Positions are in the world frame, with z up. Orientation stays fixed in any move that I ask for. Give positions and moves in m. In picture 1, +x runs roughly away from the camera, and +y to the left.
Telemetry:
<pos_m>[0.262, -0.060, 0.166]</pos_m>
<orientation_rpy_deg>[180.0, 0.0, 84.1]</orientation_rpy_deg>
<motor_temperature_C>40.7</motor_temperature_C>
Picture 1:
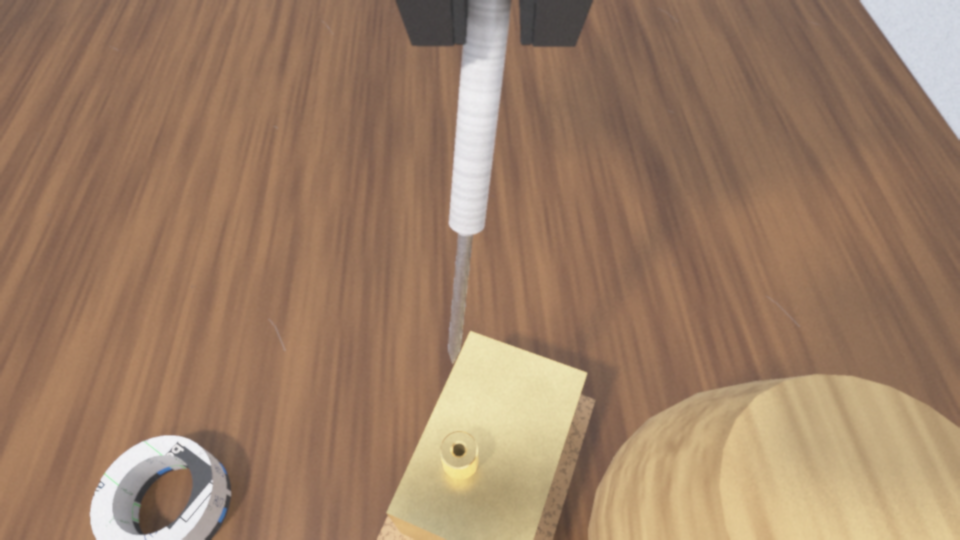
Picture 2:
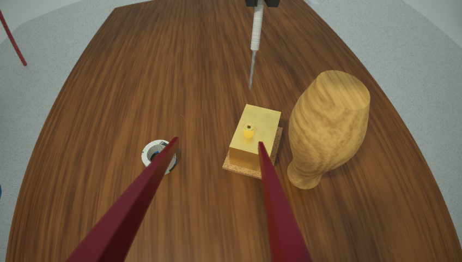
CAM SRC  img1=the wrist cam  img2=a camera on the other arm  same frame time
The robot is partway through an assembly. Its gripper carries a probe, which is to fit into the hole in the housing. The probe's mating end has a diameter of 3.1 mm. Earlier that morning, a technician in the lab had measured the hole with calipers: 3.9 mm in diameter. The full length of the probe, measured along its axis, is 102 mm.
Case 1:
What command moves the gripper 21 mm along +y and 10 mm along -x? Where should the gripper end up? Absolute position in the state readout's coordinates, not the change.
[0.252, -0.039, 0.166]

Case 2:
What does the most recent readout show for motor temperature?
40.7 C

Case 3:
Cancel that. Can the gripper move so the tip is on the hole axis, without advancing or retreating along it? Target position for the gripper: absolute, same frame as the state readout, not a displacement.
[0.253, -0.059, 0.166]
